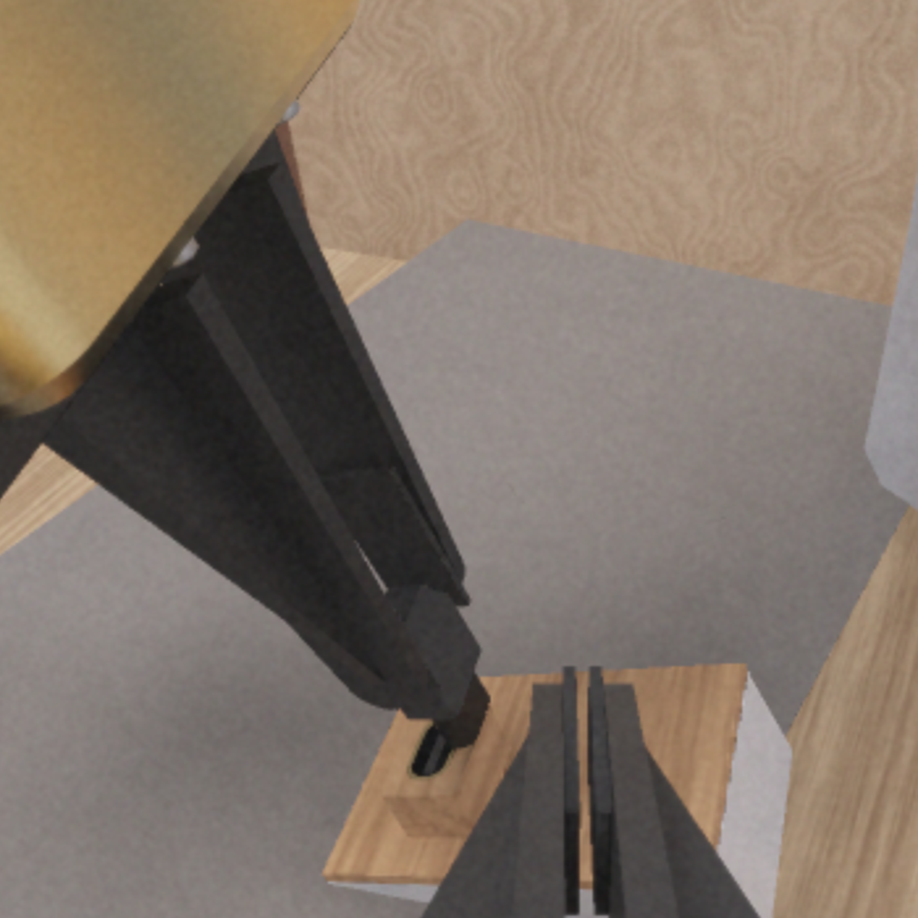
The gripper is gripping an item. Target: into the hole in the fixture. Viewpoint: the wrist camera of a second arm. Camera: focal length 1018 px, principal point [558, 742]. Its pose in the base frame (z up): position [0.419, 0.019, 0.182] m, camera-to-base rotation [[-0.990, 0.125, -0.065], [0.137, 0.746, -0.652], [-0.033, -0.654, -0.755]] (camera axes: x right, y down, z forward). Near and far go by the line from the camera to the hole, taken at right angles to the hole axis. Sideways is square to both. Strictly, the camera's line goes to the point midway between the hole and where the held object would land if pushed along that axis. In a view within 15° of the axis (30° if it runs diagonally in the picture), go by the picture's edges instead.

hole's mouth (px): [435, 747]
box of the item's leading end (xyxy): [447, 691, 490, 749]
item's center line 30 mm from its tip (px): [404, 622]
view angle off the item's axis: 46.3°
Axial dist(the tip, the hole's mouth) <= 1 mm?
yes
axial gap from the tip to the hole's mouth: 1 mm
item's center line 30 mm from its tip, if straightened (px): [412, 609]
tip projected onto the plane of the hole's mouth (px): [470, 722]
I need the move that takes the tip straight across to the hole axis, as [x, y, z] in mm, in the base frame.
[7.8, 4.2, -1.6]
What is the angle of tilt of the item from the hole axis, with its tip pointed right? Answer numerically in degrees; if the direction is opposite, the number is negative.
4.9
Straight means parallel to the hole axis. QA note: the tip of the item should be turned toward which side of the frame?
Left
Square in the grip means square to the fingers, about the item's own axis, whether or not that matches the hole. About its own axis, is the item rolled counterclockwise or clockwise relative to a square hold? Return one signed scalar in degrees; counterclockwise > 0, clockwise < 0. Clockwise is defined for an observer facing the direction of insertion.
-1.7
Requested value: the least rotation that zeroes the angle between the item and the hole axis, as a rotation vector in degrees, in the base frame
[5, -3, -2]
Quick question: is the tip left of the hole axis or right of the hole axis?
right
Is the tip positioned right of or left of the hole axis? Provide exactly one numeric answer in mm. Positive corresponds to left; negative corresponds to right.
-9
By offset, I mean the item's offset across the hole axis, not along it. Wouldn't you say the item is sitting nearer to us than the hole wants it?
No
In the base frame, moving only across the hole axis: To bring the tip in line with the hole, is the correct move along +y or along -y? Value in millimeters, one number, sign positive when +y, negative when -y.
4
